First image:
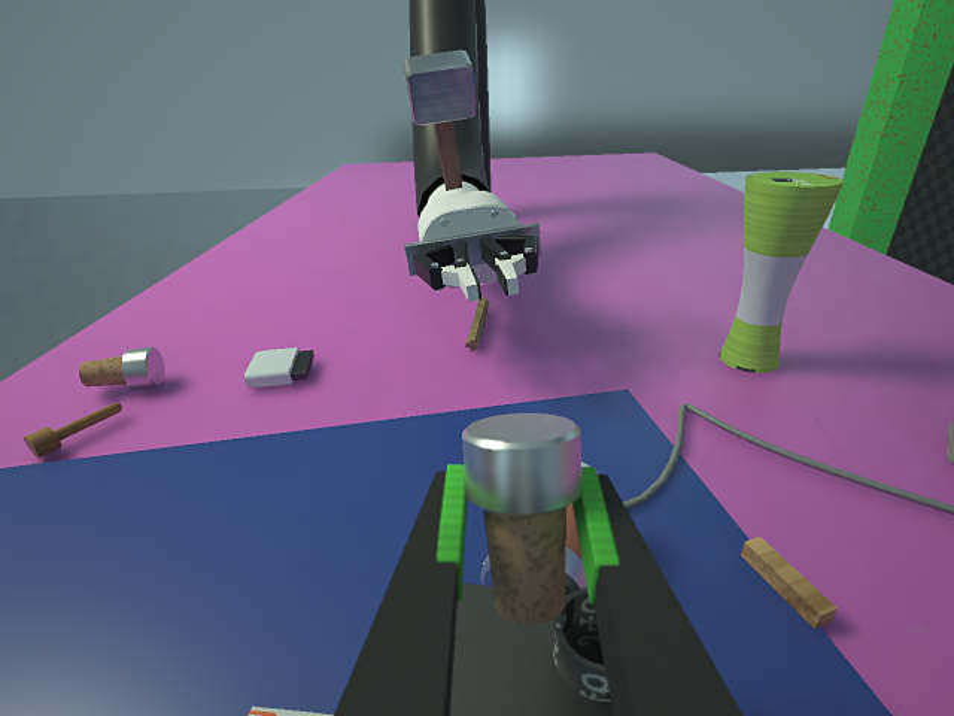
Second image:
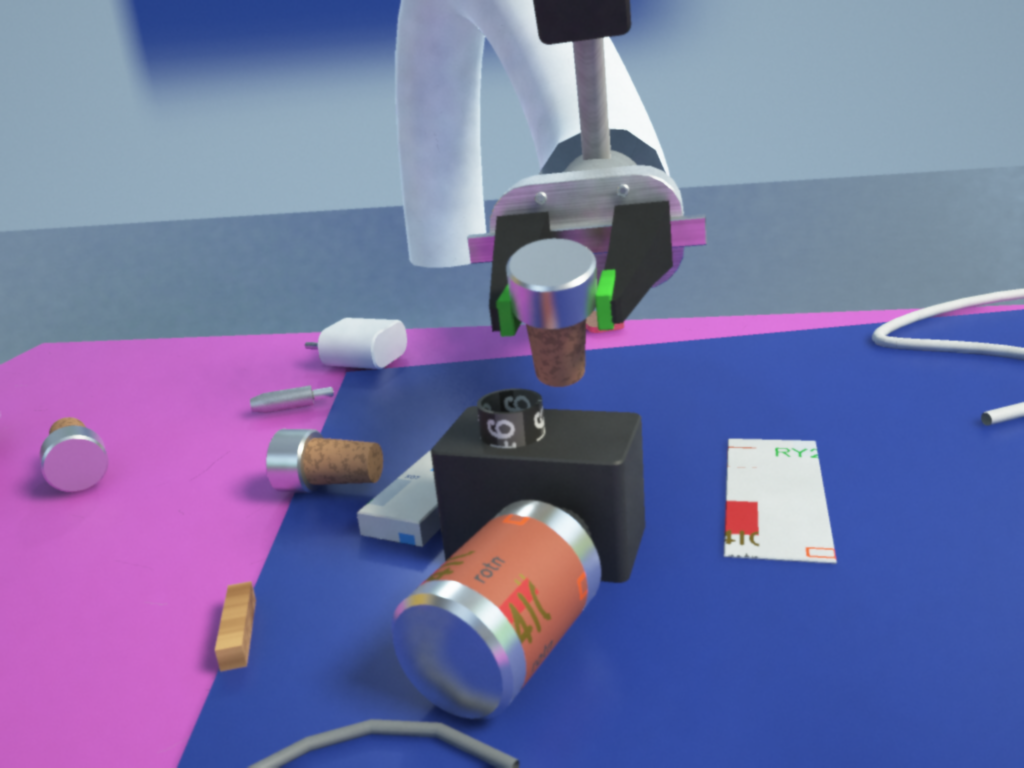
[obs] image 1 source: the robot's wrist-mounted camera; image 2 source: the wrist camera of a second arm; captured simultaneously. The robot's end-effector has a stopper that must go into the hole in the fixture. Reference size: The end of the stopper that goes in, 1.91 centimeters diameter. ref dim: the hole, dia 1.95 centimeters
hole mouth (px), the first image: (600, 626)
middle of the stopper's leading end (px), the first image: (529, 602)
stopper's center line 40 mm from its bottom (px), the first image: (521, 440)
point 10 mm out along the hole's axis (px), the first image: (603, 599)
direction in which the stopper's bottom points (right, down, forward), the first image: [0.06, 0.99, 0.13]
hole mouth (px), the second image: (509, 400)
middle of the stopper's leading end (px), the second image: (560, 370)
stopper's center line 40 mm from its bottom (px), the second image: (551, 270)
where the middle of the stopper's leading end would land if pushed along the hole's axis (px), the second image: (562, 398)
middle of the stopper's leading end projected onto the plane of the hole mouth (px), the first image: (528, 629)
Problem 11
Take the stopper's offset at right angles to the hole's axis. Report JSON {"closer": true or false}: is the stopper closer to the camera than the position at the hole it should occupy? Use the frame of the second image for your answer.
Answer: {"closer": true}
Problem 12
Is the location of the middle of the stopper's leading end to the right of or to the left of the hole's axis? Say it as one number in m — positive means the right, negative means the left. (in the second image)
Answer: 0.0177
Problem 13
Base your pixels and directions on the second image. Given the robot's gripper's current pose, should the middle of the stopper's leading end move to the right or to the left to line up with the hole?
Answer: left
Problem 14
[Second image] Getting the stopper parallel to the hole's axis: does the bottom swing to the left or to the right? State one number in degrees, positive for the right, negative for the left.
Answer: -1
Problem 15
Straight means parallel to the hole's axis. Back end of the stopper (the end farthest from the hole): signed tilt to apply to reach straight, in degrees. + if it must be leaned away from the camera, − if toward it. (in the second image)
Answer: 21°
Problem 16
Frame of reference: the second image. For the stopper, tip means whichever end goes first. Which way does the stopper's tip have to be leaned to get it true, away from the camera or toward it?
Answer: Toward
